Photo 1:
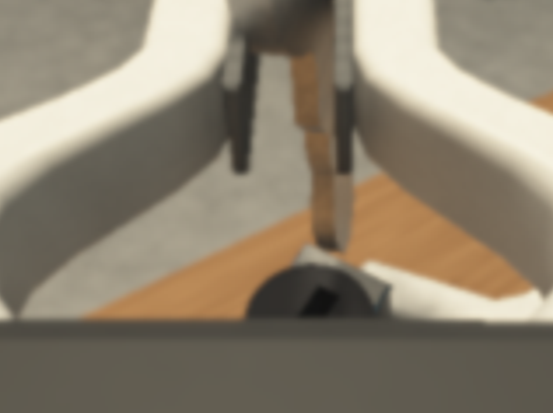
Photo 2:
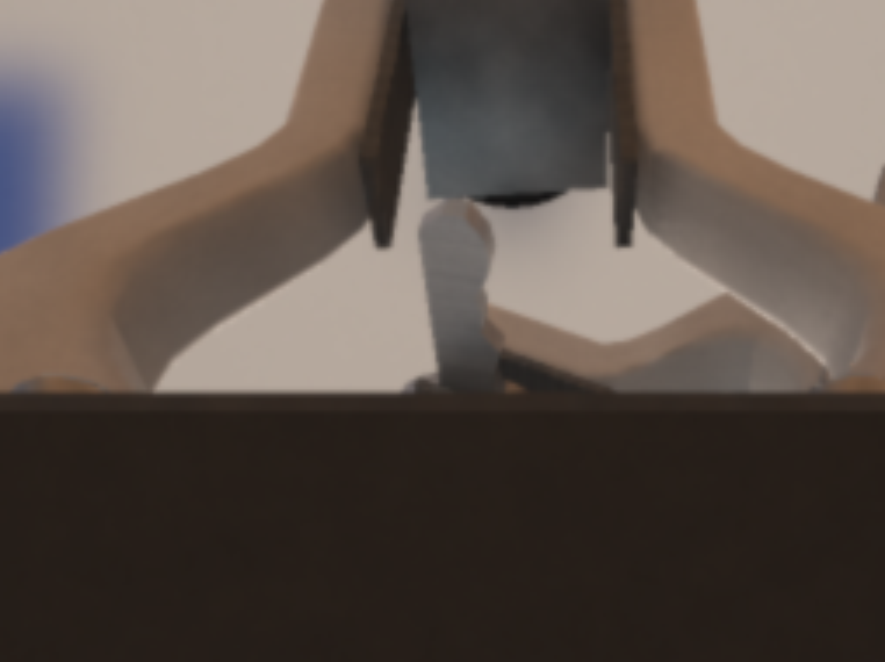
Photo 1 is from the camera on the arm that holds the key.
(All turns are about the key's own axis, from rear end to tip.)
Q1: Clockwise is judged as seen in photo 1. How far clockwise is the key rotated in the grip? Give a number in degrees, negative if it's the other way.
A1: 13
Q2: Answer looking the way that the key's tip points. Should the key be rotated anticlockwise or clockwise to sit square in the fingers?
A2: anticlockwise
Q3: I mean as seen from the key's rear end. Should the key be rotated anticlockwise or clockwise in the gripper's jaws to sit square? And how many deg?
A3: anticlockwise, 13 degrees
